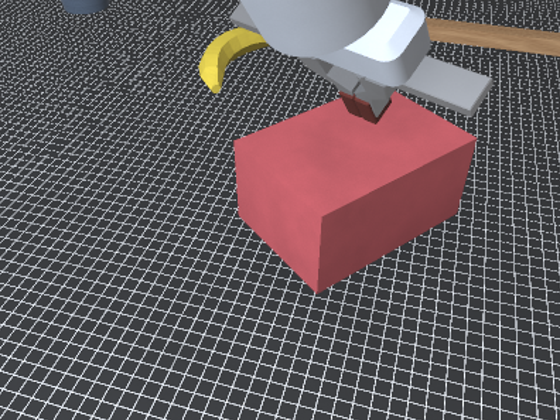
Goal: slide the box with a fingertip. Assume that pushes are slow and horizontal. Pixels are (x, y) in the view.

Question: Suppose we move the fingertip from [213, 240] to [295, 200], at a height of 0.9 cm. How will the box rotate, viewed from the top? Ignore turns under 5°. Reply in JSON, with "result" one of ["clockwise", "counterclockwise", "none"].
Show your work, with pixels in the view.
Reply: In the view, it goes mostly right.
The center of mass is at [350, 179]. Projected to the push's height, it's at [348, 204].
The push's line passes above the center of mass.
Pushing right, above the center of mass, turns it clockwise.
Answer: {"result": "clockwise"}
